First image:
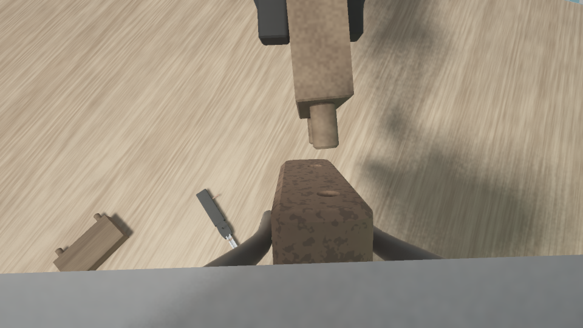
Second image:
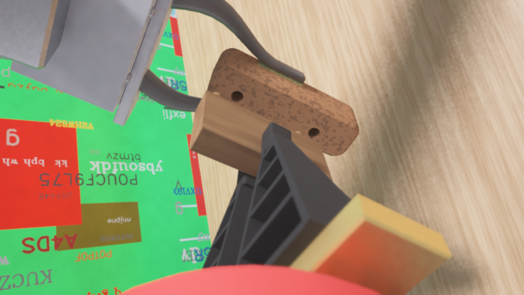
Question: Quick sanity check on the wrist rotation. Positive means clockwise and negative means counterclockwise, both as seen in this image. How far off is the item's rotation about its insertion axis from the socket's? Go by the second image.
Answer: 2°

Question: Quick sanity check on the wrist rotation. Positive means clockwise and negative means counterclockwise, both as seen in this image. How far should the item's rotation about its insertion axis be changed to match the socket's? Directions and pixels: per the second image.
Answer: -2°

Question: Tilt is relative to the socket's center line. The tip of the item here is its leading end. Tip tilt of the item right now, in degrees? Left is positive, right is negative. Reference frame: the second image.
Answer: +5°

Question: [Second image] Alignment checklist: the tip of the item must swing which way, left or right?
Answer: right

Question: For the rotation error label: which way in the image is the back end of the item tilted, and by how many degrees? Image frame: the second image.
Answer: Right, 5°

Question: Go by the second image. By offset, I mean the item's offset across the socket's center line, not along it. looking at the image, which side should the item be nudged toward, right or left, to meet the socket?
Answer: right

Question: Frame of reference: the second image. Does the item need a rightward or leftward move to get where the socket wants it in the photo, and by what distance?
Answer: Rightward, 8.8 mm

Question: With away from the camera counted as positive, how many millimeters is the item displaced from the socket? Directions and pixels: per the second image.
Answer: -5.2 mm
